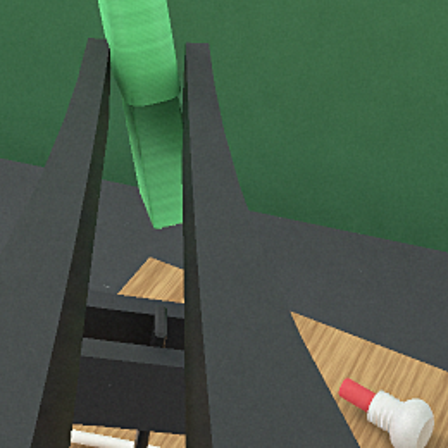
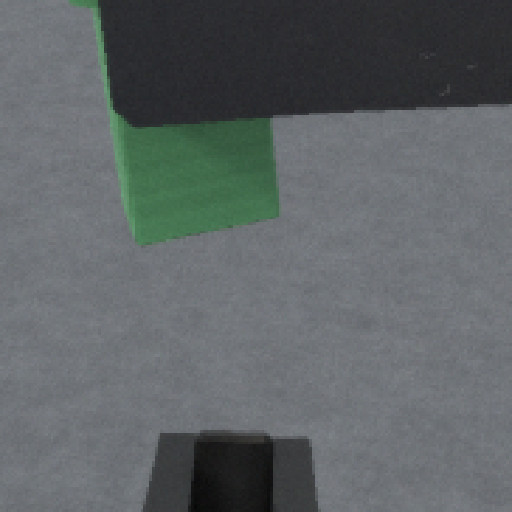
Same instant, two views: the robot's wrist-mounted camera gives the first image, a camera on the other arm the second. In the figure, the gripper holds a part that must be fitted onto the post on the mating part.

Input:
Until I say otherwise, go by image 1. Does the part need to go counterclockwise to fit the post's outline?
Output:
No

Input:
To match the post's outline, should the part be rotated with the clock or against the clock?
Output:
with

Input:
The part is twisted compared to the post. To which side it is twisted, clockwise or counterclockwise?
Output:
Counterclockwise

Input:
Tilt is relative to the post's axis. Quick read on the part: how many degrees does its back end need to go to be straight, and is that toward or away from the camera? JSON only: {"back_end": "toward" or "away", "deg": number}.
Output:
{"back_end": "toward", "deg": 5.9}

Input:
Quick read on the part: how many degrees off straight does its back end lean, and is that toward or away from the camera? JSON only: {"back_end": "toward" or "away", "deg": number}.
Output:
{"back_end": "away", "deg": 5.9}

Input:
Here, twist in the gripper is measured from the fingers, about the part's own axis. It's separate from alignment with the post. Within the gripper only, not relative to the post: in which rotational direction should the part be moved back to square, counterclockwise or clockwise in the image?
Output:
Clockwise

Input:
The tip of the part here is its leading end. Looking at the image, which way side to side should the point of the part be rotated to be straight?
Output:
Left

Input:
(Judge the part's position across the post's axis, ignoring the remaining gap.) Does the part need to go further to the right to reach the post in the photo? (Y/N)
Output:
Y

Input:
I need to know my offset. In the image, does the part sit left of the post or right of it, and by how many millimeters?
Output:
Left of it, 1.8 mm

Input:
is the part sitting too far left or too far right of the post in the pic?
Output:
too far left

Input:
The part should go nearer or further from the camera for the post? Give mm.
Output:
Nearer, 3.5 mm.

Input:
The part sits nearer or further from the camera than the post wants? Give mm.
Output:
Further, 3.5 mm.
